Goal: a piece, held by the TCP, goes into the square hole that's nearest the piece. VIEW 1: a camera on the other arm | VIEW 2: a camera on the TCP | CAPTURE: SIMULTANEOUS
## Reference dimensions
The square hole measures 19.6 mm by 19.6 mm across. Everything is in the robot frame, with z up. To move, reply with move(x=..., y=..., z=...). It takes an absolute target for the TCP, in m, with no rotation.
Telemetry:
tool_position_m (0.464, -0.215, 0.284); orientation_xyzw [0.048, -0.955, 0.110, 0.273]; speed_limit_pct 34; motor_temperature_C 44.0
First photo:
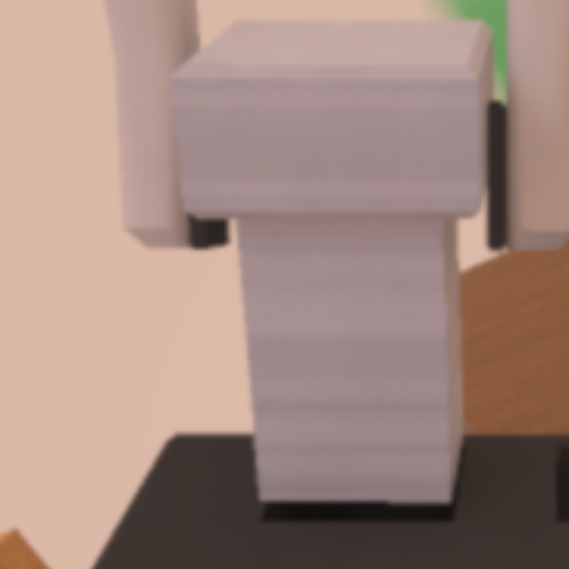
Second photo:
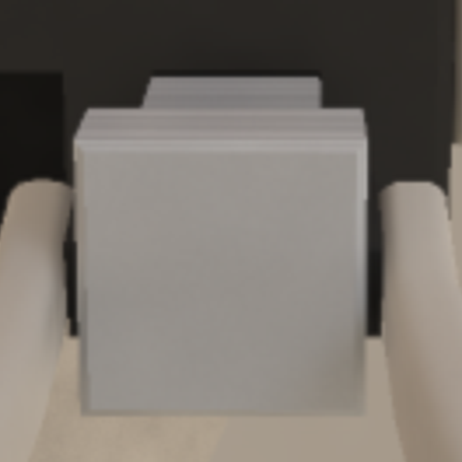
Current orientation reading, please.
[0.048, -0.955, 0.110, 0.273]
